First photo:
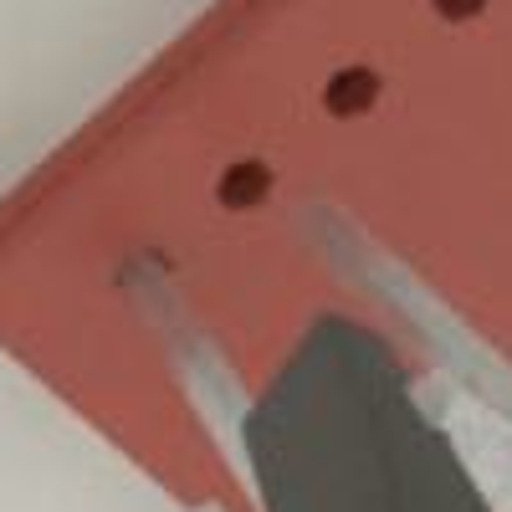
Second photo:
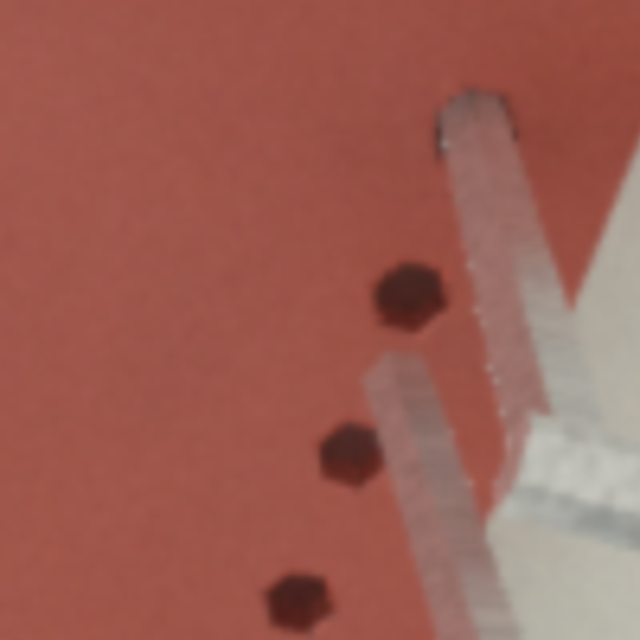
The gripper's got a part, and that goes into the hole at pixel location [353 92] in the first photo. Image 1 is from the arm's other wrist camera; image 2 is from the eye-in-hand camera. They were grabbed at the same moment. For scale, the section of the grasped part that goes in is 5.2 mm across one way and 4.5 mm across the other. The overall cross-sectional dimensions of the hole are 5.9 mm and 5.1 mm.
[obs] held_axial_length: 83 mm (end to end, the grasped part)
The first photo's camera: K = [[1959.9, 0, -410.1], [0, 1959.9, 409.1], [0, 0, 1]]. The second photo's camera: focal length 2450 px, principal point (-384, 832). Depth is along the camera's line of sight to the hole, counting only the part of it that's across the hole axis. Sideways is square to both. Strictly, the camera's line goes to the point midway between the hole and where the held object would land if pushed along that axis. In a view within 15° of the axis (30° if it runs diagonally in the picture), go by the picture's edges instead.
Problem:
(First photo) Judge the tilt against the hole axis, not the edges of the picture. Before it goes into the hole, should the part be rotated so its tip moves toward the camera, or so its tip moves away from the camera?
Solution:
It should be rotated so its tip moves toward the camera.

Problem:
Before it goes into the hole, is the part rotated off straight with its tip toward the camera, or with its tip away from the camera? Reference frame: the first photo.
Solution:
It's rotated with its tip away from the camera.

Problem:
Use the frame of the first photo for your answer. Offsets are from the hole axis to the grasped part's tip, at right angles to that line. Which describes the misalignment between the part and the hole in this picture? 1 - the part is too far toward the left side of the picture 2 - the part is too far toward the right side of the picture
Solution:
1

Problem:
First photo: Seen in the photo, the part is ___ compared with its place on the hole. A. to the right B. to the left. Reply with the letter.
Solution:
B

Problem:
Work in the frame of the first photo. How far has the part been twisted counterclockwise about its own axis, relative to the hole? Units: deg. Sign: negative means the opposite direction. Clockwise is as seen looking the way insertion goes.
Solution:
7.6
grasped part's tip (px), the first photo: (313, 216)
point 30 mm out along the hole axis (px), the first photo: (486, 224)
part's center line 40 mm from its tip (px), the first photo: (486, 383)
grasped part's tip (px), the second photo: (397, 380)
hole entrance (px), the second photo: (352, 457)
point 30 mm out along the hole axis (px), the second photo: (360, 605)
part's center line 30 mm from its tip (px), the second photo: (457, 565)
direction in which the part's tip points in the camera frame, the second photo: [0.14, -0.54, 0.83]
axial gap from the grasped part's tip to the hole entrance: 11.4 mm
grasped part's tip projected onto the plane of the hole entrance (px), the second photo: (392, 334)
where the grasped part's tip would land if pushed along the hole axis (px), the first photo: (272, 167)

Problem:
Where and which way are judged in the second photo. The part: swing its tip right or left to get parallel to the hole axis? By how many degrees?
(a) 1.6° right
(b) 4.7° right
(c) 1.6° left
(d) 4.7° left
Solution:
b

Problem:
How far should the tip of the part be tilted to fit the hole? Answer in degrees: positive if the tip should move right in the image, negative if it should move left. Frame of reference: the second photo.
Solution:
+4.7°
